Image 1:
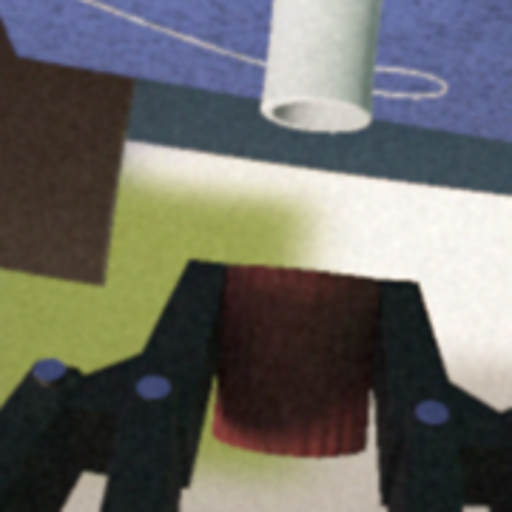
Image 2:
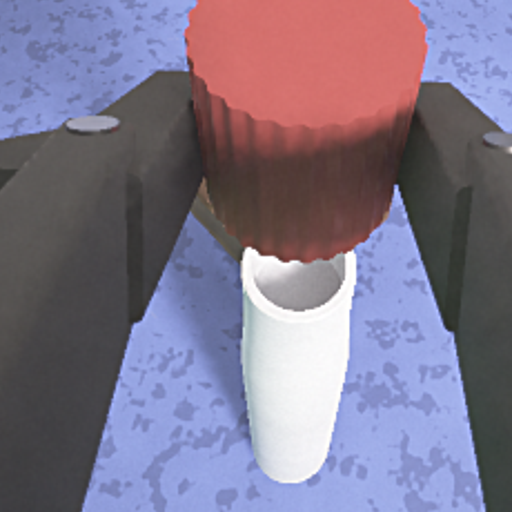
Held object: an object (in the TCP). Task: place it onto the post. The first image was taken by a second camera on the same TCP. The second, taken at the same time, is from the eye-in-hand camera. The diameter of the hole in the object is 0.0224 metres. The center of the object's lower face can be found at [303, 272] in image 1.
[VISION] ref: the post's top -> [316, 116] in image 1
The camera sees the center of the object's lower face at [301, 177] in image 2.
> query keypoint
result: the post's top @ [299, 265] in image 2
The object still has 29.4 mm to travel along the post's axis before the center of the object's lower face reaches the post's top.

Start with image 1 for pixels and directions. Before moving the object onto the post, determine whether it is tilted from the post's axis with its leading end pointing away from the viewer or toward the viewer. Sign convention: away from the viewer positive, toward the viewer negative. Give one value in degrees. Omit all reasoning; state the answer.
0
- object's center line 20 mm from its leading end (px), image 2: [304, 91]
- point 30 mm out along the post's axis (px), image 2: [303, 175]
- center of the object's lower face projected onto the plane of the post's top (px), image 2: [297, 264]
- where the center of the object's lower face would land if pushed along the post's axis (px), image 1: [318, 117]
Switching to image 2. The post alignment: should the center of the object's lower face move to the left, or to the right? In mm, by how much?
0.4 mm right
